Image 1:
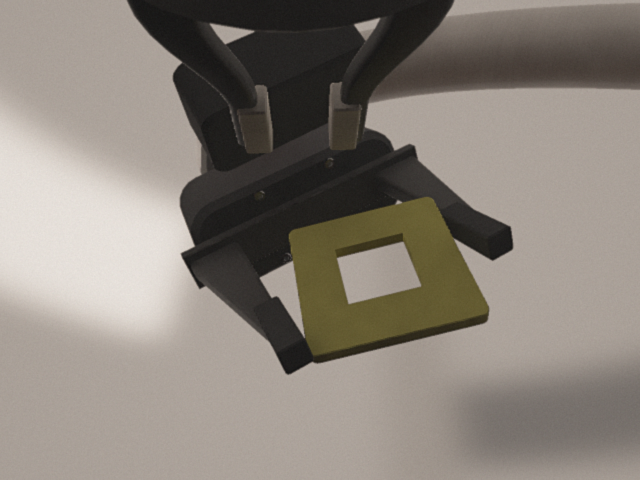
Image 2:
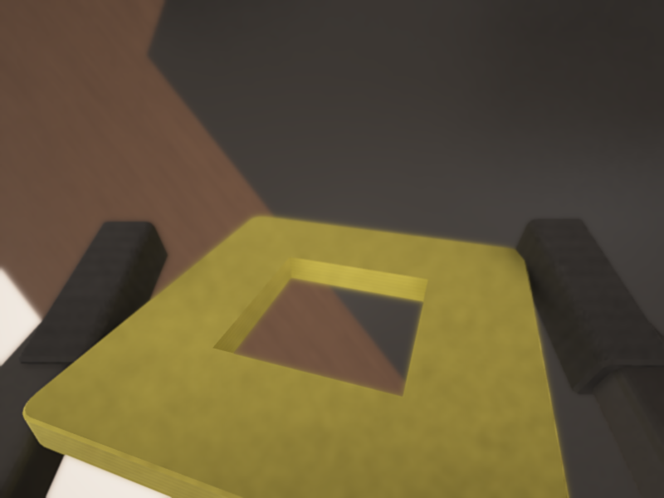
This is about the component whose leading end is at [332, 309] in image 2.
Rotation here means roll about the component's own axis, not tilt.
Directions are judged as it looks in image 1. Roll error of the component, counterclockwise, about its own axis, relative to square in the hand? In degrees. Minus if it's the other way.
-17.8
